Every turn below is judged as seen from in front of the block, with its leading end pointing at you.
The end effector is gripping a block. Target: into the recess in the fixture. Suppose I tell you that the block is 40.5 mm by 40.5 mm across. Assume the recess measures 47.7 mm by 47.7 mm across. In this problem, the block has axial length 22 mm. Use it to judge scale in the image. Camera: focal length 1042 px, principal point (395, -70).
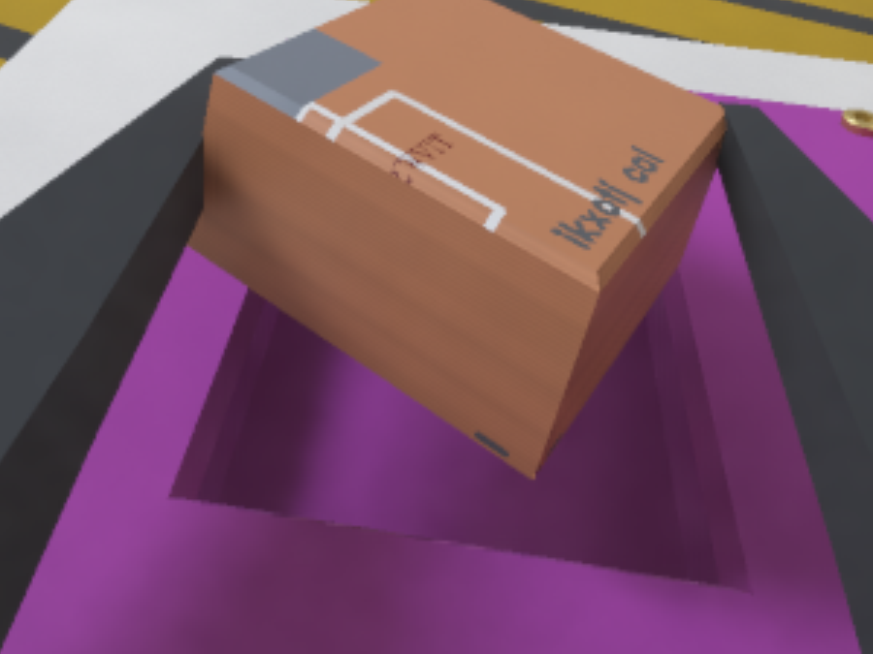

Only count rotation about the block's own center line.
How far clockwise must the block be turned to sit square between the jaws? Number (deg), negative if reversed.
26.3
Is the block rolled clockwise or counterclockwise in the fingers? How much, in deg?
Counterclockwise, 26.3 degrees
